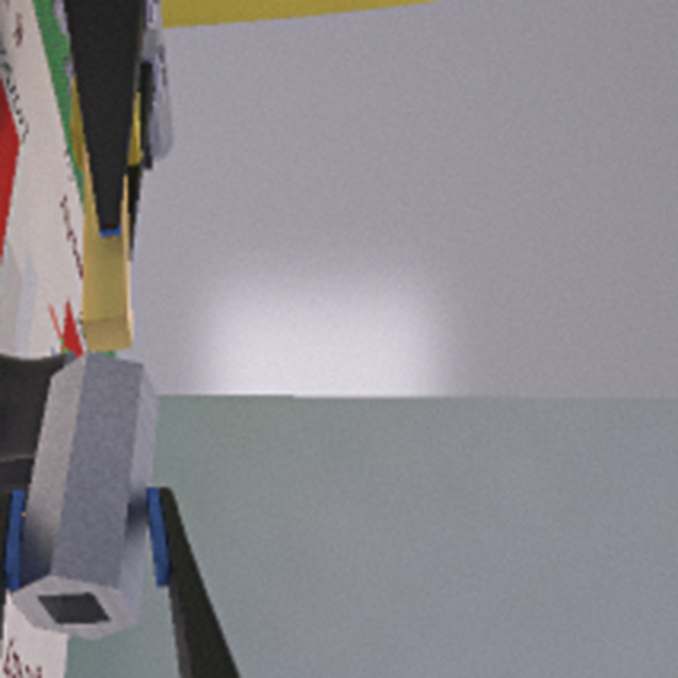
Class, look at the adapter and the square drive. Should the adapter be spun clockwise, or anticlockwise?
clockwise
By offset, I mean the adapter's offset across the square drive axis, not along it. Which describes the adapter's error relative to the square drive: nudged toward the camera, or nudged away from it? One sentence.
It's nudged away from the camera.
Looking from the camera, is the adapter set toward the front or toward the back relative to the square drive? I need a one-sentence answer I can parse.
It is set toward the back.
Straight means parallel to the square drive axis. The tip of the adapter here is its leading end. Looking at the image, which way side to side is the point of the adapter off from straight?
Right
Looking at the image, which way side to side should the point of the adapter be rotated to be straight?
Left
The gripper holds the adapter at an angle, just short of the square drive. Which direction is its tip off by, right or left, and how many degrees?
Right, 6 degrees
